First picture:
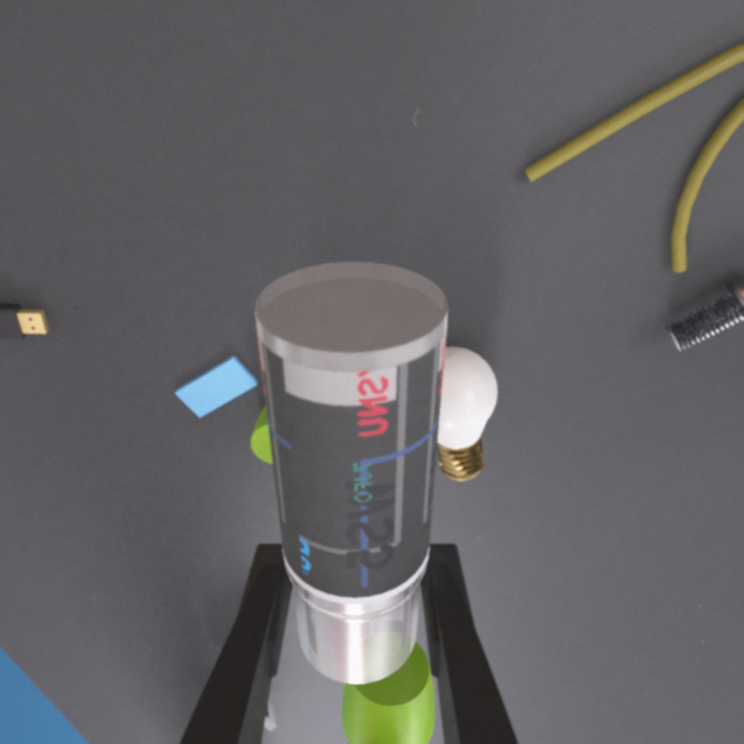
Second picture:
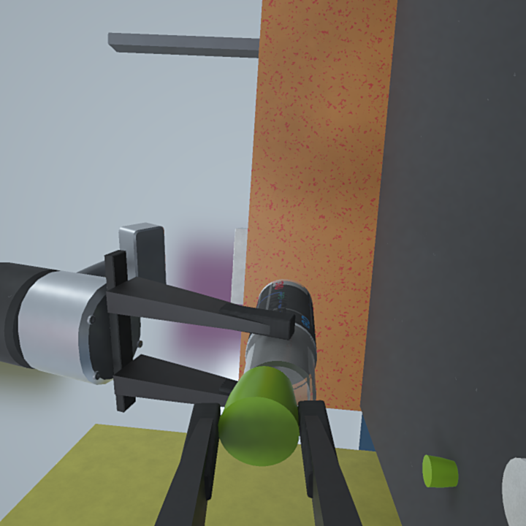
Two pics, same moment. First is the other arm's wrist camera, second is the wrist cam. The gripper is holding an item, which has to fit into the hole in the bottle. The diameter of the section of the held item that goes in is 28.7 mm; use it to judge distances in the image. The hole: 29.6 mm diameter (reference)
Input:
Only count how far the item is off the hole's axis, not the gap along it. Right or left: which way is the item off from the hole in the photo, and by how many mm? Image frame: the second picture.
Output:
Left, 6 mm
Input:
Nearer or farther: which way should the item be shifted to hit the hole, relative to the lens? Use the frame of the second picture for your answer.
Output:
Farther
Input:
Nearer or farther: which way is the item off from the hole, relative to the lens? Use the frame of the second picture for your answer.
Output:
Nearer
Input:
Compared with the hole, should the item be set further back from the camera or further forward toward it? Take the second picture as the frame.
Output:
Further back
